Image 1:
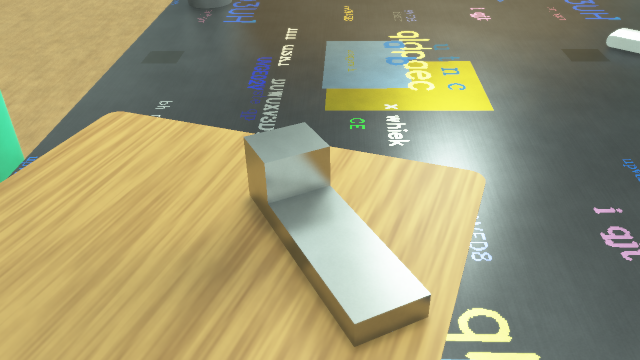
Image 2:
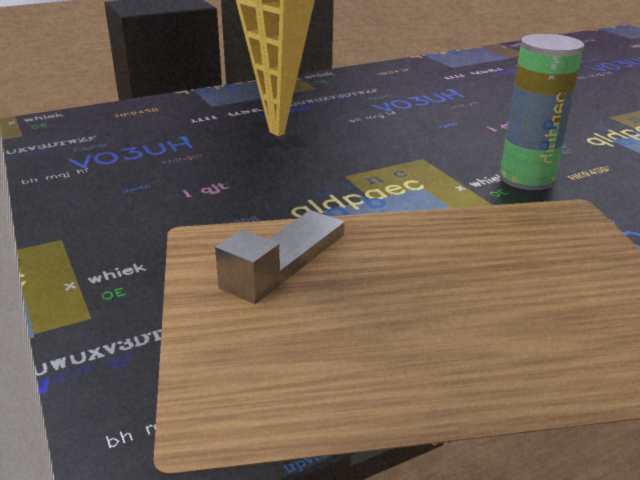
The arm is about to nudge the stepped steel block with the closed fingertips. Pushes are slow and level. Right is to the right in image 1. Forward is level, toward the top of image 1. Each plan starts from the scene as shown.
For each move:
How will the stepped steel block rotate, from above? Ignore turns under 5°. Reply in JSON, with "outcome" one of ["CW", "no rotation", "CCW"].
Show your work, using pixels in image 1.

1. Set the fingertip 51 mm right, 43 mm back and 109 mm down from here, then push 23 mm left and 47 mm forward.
Center of mass: (313, 211)
Path: (344, 237) to (295, 179)
The line of the push goes through the center of mass.
That leaves almost no lever to turn it.
Answer: {"outcome": "no rotation"}

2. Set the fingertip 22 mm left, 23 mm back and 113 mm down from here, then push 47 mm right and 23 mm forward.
Center of mass: (313, 211)
Path: (188, 220) to (289, 191)
Looking along the push, its line passes 17 mm left of the center of mass.
Pushing on the left turns it clockwise.
Answer: {"outcome": "CW"}

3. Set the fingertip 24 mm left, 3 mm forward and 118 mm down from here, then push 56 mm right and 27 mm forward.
Center of mass: (313, 211)
Path: (196, 198) to (305, 169)
Looking along the push, its line passes 41 mm left of the center of mass.
Pushing on the left turns it clockwise.
Answer: {"outcome": "CW"}

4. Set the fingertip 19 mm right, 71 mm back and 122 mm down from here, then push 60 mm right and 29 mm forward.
Center of mass: (313, 211)
Path: (269, 305) to (405, 257)
Looking along the push, its line passes 44 mm right of the center of mass.
Pushing on the right turns it counterclockwise.
Answer: {"outcome": "CCW"}

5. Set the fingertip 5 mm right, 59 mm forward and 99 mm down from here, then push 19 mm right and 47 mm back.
Center of mass: (313, 211)
Path: (259, 115) to (288, 156)
Looking along the push, its line passes 2 mm right of the center of mass.
That leaves almost no lever to turn it.
Answer: {"outcome": "no rotation"}
